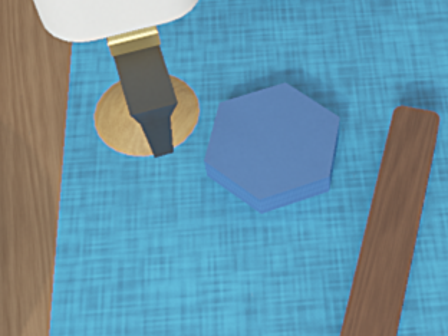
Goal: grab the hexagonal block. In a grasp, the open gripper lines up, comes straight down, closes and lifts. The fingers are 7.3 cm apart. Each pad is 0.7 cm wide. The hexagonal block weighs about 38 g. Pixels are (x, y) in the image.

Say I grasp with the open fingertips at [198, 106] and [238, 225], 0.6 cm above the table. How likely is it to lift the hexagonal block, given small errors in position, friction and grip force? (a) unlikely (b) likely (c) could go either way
a
